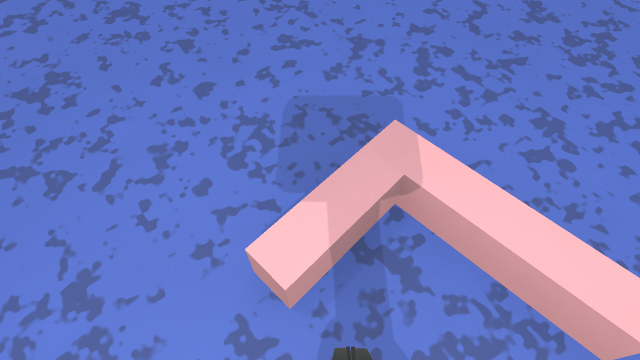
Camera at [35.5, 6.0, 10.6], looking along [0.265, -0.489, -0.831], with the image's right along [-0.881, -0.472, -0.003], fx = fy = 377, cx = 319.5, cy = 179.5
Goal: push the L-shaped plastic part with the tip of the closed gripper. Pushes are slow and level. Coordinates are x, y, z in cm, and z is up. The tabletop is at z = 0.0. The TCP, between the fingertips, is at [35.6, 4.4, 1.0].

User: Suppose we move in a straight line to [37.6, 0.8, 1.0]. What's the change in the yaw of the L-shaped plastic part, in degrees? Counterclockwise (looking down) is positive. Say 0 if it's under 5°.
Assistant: -17

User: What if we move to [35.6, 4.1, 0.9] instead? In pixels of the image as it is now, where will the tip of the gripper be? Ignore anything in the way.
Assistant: [355, 342]

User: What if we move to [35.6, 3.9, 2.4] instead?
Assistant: [363, 322]

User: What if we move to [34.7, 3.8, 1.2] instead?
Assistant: [398, 351]
